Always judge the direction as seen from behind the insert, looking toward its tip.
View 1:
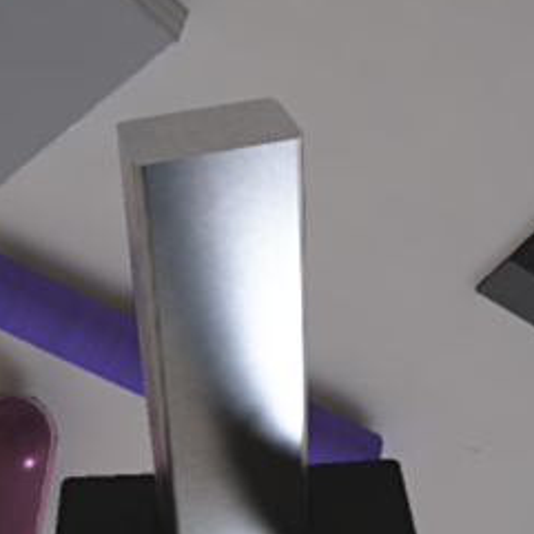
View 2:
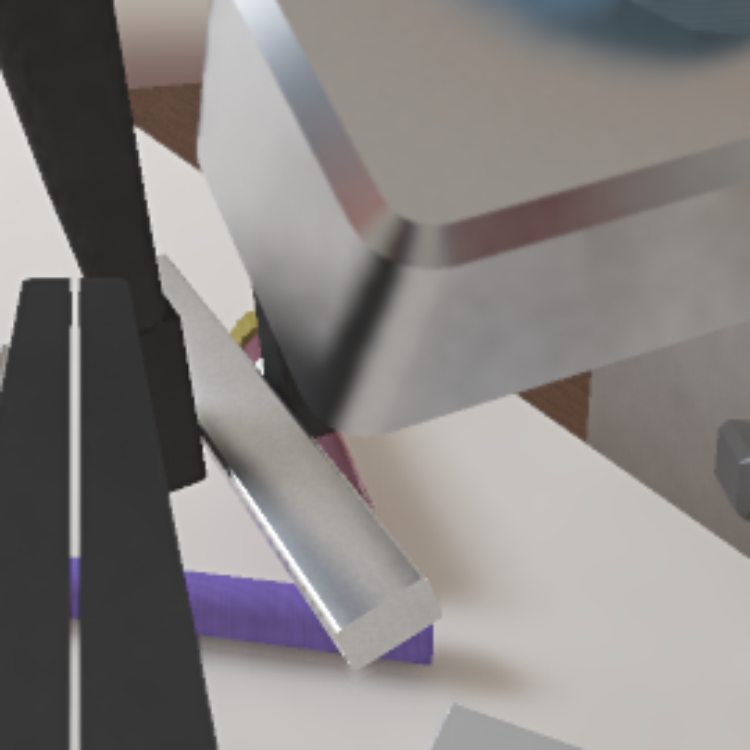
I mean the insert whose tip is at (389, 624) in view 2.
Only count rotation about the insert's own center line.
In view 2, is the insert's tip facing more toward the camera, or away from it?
toward
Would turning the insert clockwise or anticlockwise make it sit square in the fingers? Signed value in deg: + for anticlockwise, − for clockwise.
13
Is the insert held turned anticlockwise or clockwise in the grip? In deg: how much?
clockwise, 13°
